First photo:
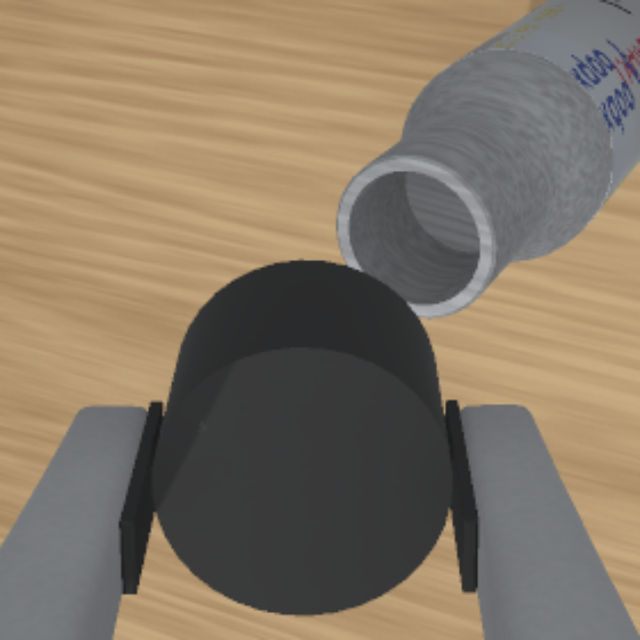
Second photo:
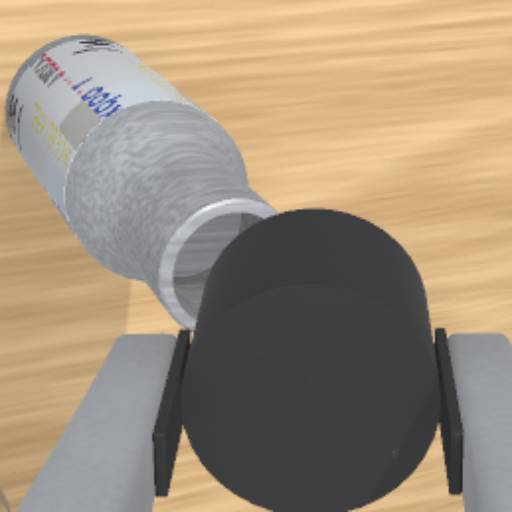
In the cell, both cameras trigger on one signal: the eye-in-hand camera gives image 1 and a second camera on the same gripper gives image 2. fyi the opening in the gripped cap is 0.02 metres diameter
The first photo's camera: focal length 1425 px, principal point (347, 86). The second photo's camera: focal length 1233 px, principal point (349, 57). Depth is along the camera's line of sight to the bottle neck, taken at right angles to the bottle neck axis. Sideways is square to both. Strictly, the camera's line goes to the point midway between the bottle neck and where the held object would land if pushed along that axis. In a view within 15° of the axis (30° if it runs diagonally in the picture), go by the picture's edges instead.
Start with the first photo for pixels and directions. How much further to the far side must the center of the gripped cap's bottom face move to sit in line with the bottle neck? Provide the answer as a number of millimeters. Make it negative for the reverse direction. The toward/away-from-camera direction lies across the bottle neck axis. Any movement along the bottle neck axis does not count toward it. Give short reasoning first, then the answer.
The first photo: leading end at (306, 380), bottle neck at (413, 238)
The second photo: leading end at (314, 312), bottle neck at (230, 269)
Let g be the gap along the axis, d the offset away from the first photo's camera, and s the offset downward in the first photo
s ≈ 3.0 mm
In the first photo it looks 16.1 mm out along the axis: 0.51 g + 0.86 d - 0.02 s = 16.1
In the second photo it looks 9.5 mm out along the axis: 0.52 g - 0.17 d - 0.84 s = 9.5
Solving: g = 24.5 mm, d = 4.3 mm
Answer: -4.3
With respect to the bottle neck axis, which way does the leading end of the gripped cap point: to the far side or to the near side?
Far side
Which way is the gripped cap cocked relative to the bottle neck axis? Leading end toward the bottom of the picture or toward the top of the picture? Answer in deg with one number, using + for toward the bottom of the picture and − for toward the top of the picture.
-18
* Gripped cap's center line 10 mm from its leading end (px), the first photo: (304, 434)
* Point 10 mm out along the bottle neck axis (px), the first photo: (375, 272)
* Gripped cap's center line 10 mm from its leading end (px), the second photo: (312, 359)
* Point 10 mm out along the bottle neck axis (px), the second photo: (260, 301)
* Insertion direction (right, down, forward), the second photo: [-0.43, -0.23, 0.87]
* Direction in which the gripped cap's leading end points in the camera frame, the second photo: [-0.01, -0.26, 0.96]
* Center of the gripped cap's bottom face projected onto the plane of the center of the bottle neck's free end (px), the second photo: (233, 231)
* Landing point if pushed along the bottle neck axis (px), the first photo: (408, 282)
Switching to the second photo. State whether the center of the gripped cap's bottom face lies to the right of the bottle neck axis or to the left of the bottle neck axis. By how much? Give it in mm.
3.5 mm right
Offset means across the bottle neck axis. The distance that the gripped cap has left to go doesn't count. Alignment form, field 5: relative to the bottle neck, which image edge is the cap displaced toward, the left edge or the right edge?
Right edge
